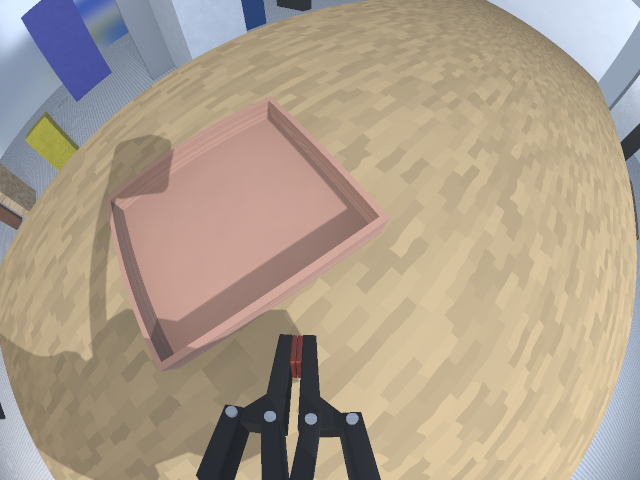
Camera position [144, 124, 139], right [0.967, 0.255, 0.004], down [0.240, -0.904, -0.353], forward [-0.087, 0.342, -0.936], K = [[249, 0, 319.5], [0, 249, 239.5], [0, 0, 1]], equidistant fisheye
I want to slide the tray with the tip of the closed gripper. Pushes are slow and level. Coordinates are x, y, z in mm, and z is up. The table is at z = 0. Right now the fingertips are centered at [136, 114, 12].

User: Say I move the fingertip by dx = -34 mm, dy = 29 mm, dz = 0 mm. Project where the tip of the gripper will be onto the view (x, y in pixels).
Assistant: [252, 271]

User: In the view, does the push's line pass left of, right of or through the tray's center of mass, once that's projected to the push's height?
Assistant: Through it

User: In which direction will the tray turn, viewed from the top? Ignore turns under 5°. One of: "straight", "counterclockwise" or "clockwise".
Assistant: straight

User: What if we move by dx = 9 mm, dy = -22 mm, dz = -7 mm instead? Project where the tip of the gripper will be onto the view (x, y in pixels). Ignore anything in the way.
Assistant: [306, 386]

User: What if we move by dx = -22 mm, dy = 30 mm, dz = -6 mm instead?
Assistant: [276, 278]
